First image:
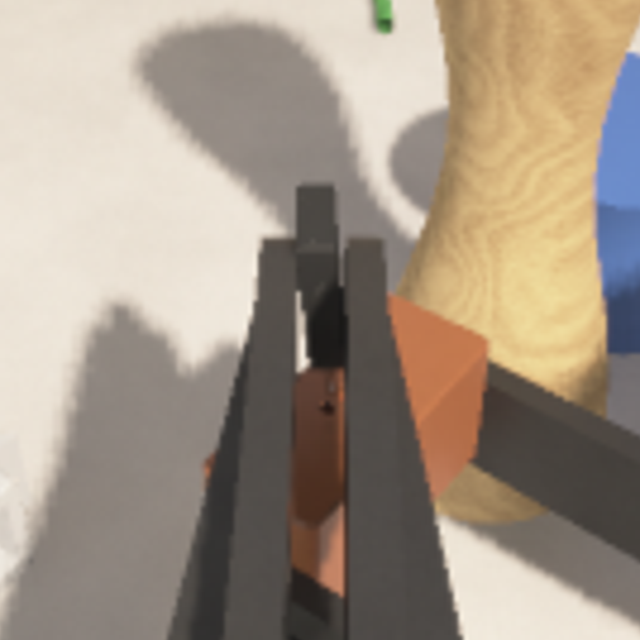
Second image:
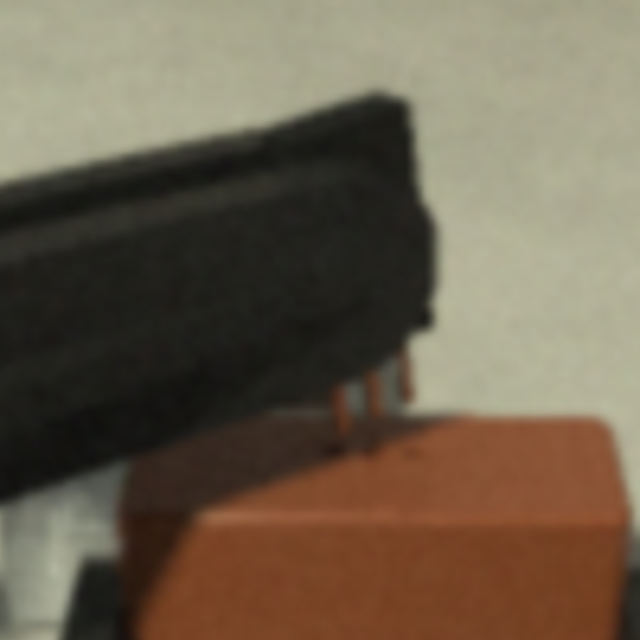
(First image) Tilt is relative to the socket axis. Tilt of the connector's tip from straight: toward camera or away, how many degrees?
Away, 5°
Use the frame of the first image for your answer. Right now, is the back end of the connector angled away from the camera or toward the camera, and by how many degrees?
Toward the camera, 5 degrees
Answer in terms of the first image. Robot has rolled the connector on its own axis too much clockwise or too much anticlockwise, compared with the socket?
anticlockwise
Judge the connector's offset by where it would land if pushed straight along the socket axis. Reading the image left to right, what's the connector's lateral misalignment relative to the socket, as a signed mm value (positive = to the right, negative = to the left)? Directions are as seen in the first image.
-2.0 mm
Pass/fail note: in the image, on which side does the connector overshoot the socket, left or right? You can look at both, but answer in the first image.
Left
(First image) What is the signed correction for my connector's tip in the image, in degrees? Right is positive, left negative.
-4°
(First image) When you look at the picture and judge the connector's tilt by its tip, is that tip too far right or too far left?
The tip is too far right.
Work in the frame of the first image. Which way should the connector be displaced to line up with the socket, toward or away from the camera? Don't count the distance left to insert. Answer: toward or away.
toward
